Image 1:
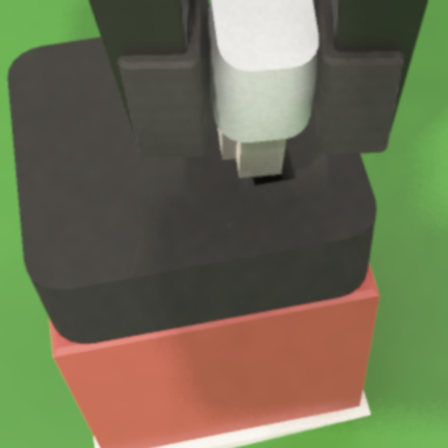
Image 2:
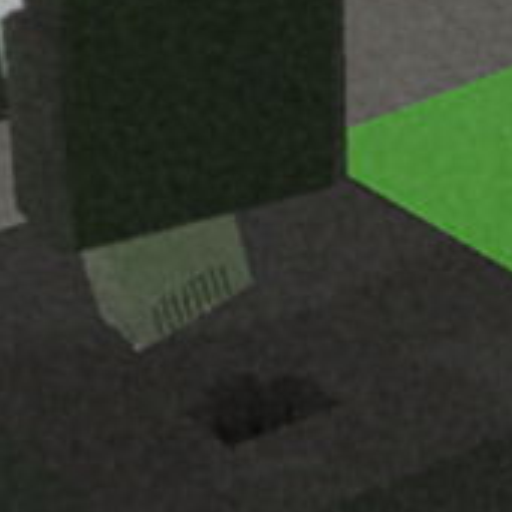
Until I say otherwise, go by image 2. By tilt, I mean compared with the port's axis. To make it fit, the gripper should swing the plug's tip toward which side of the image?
Left
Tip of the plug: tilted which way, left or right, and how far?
13° to the right
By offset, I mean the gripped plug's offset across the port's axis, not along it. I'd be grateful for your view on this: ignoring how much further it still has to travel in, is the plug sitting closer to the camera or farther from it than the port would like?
closer
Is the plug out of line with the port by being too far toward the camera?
Yes
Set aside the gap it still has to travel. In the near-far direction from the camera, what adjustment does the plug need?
Move it farther from the camera.
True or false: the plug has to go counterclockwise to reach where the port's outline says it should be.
True.
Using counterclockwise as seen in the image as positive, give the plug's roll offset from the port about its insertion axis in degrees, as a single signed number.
-4
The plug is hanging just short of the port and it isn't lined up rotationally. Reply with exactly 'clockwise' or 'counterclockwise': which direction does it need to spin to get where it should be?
counterclockwise
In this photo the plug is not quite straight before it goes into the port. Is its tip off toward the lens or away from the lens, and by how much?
Away from the lens, 10°
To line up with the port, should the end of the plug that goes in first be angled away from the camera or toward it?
toward
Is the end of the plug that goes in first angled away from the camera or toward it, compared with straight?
away
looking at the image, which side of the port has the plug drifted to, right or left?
left
